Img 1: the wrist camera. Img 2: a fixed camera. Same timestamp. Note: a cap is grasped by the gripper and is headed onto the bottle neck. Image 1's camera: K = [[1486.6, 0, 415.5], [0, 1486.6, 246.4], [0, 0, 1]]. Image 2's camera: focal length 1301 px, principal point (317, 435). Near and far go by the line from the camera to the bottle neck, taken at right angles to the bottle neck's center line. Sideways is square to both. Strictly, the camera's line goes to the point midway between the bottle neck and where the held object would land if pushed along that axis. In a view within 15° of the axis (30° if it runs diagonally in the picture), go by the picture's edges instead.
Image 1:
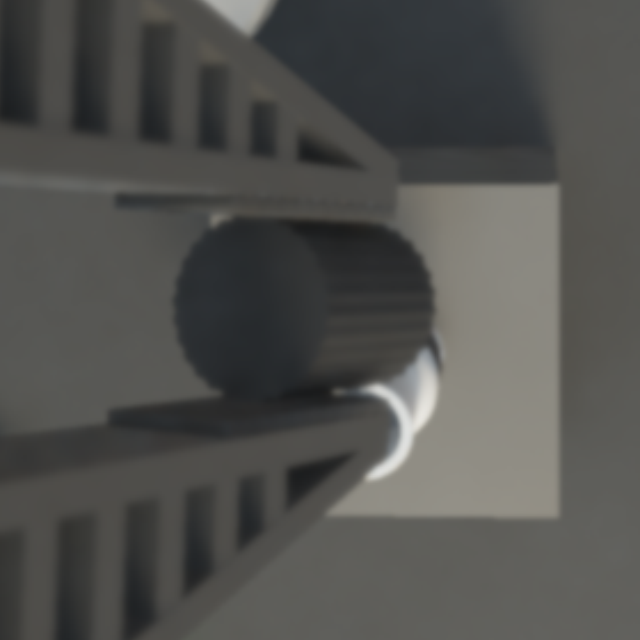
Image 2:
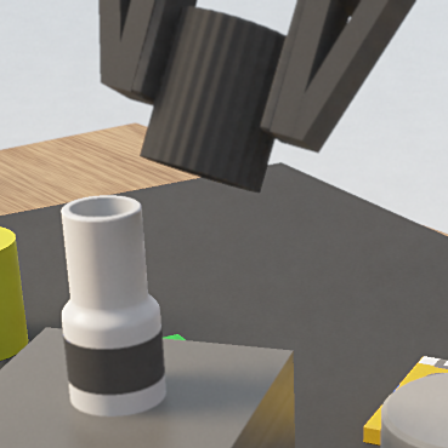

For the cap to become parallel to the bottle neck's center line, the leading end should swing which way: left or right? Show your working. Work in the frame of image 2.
Leading end at (200, 174)
20 mm back along its center line: (235, 47)
If it were straight, that would be at (193, 42)
The difference has a component of 44.7 px right
At about 6.65 px/mm, that's 44.7 / 6.65 = 6.7 mm
Its back end leans asin(6.7 / 20) = 20° that way, so its leading end points left
=> right
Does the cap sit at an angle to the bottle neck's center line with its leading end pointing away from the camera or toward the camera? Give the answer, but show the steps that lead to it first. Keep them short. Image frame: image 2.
If it were straight, the cap would be seen about 73° from end-on
It's seen about 92° from end-on
Its back end leans 92 - 73 = 19° away from the camera, so its leading end points toward the camera
=> toward
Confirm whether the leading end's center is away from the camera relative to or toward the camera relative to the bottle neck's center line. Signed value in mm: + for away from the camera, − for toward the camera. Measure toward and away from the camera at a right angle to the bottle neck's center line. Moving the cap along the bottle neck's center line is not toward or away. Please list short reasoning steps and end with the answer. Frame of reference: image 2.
Image 2: leading end at (200, 174), bottle neck at (101, 207)
Image 1: leading end at (361, 304), bottle neck at (359, 430)
Let g be the gap along the axis, d the offset away from image 2's camera, and s the offset to the right in image 2
s ≈ 15.8 mm
In image 2 it looks 4.0 mm out along the axis: 0.95 g + 0.3 d - 0.01 s = 4.0
In image 1 it looks -4.7 mm across the axis (right is positive): -0.74 d - 0.67 s = -4.7
Solving: g = 6.9 mm, d = -8.0 mm
=> -8.0
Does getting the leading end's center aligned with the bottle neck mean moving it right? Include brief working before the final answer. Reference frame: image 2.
Leading end at (200, 174), bottle neck at (101, 207)
Gap along the axis ≈ 7.0 mm
Pushed straight on, it lands at (202, 217)
Its miss has a component of 99.9 px right
Scale that way ≈ 6.31 px/mm
Offset = 99.9 / 6.31 = 15.8 mm
=> no
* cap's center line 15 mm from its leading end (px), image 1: (291, 306)
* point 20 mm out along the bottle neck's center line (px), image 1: (339, 488)
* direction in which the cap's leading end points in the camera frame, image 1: [0.47, 0.02, 0.88]
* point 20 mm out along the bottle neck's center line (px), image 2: (90, 82)
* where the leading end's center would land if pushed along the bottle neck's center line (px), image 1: (368, 290)
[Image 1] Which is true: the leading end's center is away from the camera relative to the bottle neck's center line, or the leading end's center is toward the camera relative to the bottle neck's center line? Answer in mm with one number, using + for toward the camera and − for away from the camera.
+16.9
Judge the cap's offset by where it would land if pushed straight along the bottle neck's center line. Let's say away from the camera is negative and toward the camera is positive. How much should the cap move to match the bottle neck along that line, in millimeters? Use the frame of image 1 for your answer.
-16.9 mm
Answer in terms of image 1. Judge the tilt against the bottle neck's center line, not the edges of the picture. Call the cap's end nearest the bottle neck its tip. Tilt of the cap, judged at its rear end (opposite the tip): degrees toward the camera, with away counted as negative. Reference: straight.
2°
